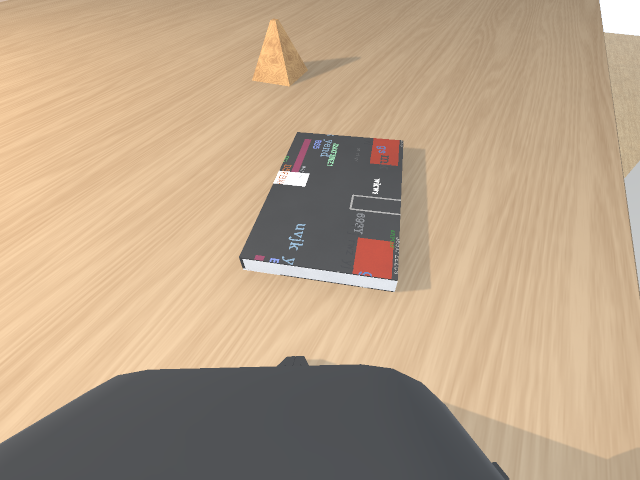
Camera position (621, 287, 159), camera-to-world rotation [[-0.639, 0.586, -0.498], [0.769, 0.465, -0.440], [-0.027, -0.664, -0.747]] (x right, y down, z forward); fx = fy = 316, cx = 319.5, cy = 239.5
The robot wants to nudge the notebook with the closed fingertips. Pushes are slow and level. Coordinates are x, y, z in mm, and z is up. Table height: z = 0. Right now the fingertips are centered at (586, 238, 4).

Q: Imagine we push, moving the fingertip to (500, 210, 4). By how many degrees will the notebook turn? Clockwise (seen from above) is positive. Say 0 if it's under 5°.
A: -10

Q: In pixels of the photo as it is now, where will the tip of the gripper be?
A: (352, 234)

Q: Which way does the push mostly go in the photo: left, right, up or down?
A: up

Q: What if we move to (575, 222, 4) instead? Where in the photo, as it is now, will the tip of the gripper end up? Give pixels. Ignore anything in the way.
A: (288, 325)
